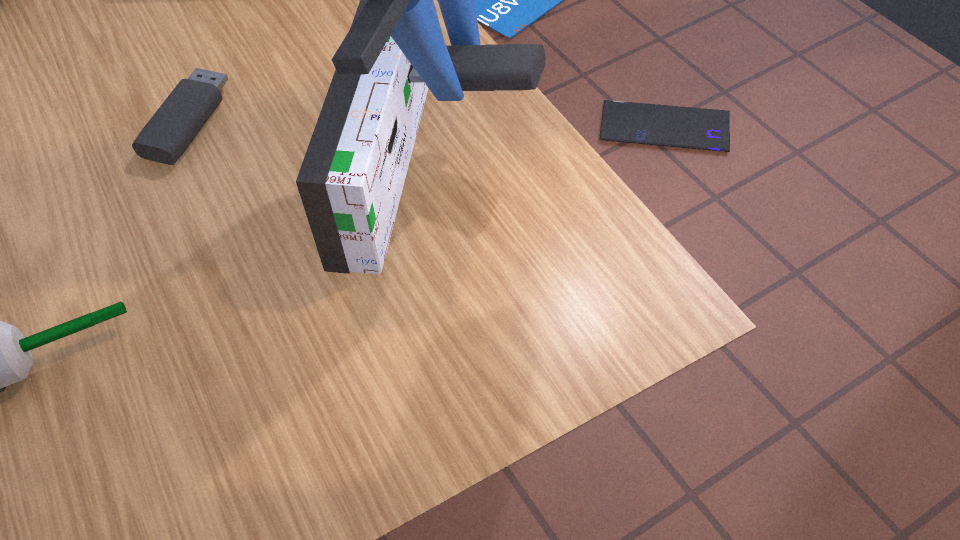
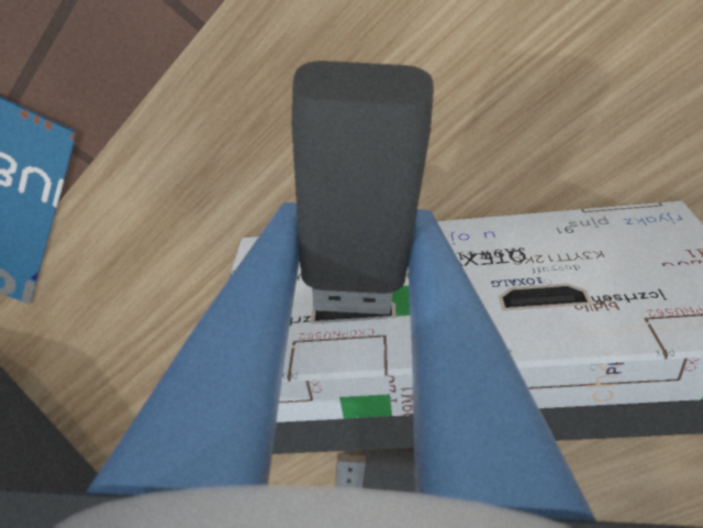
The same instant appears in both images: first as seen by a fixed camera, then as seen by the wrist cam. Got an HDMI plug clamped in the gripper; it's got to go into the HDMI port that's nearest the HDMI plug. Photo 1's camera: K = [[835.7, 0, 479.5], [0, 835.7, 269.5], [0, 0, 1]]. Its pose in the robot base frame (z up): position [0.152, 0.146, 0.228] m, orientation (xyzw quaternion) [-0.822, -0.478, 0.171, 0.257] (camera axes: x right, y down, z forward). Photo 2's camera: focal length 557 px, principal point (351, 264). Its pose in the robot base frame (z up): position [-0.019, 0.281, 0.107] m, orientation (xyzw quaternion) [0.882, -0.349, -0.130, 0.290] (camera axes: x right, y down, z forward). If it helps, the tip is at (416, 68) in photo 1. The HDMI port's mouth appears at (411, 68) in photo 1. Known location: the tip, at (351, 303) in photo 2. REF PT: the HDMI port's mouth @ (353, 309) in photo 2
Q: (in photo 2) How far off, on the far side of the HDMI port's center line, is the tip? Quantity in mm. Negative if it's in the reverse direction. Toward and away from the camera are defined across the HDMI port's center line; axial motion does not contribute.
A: 0
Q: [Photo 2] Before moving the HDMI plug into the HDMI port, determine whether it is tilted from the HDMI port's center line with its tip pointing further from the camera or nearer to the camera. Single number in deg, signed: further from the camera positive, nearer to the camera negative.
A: 14
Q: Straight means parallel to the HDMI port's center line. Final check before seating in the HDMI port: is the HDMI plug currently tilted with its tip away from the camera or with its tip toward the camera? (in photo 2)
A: It is tilted with its tip 14° away from the camera.
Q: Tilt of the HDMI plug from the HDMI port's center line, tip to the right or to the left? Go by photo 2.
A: left
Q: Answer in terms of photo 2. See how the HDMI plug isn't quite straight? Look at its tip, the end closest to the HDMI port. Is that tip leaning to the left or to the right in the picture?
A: Left
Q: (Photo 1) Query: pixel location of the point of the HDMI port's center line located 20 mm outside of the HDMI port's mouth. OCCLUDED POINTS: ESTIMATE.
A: (466, 71)
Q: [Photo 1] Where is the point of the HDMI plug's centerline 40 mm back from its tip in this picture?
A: (521, 67)
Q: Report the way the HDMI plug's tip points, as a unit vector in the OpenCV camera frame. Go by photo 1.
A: [-0.92, -0.08, 0.37]
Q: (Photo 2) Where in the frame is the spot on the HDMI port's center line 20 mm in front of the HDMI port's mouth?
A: (339, 219)
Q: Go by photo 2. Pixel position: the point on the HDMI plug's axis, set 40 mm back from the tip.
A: (361, 122)
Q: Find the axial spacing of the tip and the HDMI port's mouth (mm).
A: 2 mm
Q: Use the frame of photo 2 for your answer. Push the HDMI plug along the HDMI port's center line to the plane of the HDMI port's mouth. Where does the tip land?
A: (352, 309)
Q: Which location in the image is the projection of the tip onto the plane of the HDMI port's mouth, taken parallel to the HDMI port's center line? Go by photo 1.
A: (412, 68)
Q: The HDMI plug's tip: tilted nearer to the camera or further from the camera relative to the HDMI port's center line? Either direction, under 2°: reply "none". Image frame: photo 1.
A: further
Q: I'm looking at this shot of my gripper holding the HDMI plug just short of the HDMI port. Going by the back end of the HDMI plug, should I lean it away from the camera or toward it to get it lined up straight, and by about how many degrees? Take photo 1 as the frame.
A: Away from the camera, 15°
